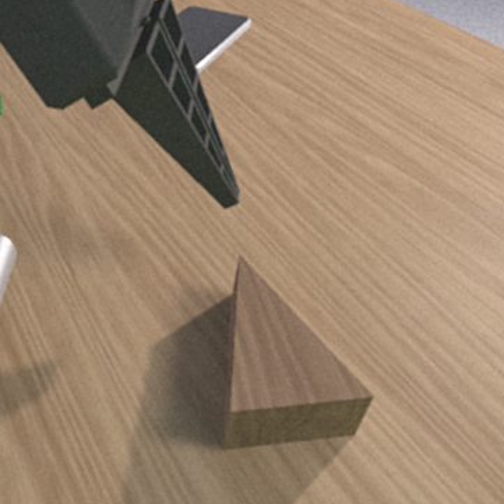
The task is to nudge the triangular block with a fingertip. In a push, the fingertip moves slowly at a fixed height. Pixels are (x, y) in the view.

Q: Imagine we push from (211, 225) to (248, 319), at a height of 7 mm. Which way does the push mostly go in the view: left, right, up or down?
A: down

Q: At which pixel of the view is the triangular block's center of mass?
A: (272, 365)

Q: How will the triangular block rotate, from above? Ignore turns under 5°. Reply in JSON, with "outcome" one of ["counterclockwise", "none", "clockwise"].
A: {"outcome": "none"}
